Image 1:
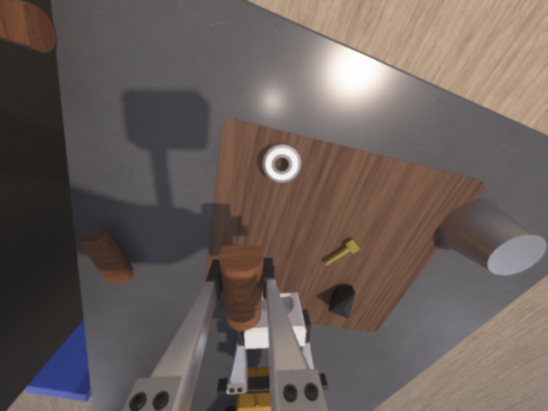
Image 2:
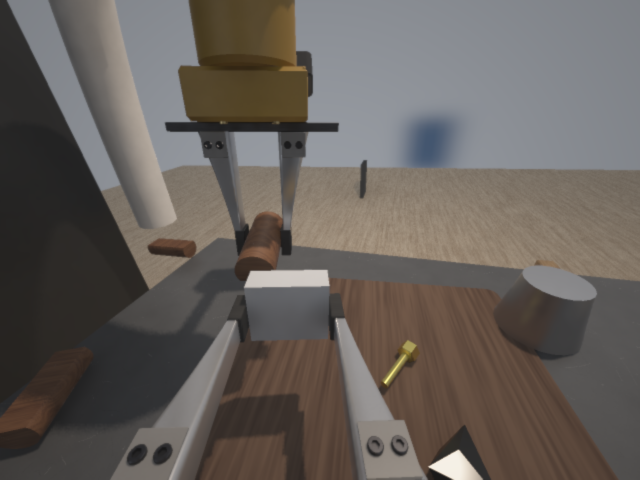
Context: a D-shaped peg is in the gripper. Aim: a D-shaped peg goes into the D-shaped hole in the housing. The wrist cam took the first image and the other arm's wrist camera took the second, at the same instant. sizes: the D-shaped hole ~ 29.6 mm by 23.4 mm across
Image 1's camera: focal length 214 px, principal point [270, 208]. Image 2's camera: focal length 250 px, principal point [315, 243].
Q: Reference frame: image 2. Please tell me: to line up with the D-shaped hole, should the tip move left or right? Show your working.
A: Tip at [254, 272], D-shaped hole at [296, 303]
Gap along the axis ≈ 10.0 mm
Pushed straight in, it lands at [251, 280]
Its miss has a component of 48.4 px left
Scale that way ≈ 1.45 px/mm
Offset = 48.4 / 1.45 = 33.4 mm
Answer: right
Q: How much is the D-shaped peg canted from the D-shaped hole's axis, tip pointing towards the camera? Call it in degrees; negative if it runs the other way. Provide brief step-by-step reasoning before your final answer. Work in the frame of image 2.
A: Tip at [254, 272]
50 mm back along its center line: [266, 234]
If it were straight, that would be at [265, 244]
The difference has a component of 9.6 px towards the camera
At about 1.03 px/mm, that's 9.6 / 1.03 = 9.3 mm
Its rear end leans asin(9.3 / 50) = 11° that way, so its tip points away from the camera
Answer: -11
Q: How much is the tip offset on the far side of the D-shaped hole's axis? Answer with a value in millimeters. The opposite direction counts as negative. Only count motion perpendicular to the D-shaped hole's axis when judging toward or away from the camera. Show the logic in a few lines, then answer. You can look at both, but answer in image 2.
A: Image 2: tip at [254, 272], D-shaped hole at [296, 303]
Image 1: tip at [243, 313], D-shaped hole at [277, 301]
Let g be the gap along the axis, d the offset away from image 2's camera, and s the offset to the right in image 2
s ≈ -33.4 mm
In image 2 it looks 19.9 mm out along the axis: 0.61 g - 0.78 d - 0.12 s = 19.9
In image 1 it looks -9.4 mm out along the axis: 0.7 g + 0.68 d + 0.24 s = -9.4
Solving: g = 10.1 mm, d = -12.5 mm
Answer: -12.5
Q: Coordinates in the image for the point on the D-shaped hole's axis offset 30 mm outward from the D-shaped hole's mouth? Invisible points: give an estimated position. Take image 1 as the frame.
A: [278, 276]
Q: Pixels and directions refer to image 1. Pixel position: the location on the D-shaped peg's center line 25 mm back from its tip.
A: [242, 294]
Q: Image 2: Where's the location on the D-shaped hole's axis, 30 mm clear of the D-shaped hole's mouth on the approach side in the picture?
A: [298, 280]
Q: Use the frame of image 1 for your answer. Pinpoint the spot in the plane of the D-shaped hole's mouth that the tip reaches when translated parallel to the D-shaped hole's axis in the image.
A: [244, 321]
